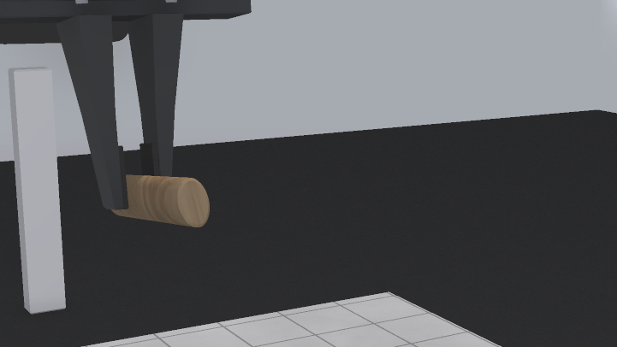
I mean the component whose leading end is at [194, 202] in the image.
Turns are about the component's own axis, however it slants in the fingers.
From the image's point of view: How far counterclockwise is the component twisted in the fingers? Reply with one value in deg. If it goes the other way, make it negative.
+10
